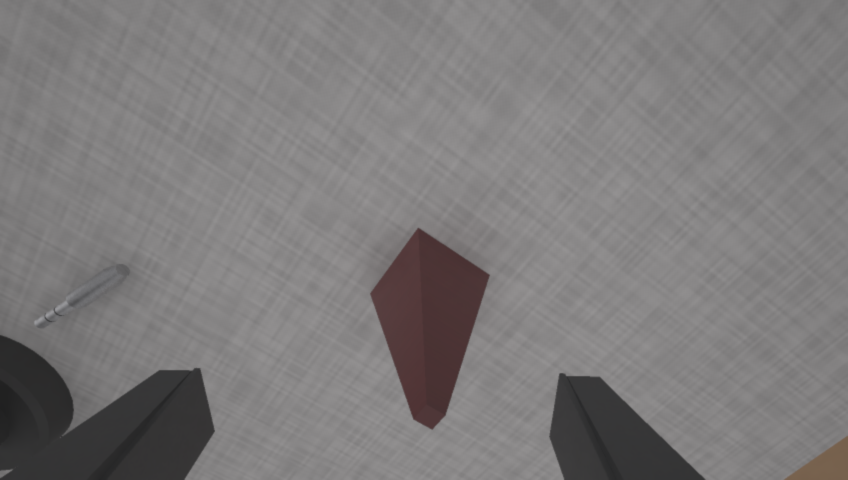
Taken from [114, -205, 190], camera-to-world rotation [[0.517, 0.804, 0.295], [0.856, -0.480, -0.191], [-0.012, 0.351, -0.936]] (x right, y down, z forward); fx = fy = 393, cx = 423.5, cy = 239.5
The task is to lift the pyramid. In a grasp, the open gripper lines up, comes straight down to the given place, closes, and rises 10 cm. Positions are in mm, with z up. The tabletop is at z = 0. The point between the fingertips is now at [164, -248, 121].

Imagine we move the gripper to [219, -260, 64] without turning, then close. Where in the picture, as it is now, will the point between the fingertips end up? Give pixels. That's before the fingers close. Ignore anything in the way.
[445, 404]

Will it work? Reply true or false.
false

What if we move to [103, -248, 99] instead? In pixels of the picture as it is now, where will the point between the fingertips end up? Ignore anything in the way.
[242, 148]

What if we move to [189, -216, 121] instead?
[557, 420]

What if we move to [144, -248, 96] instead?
[350, 283]

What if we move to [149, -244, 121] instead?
[356, 346]
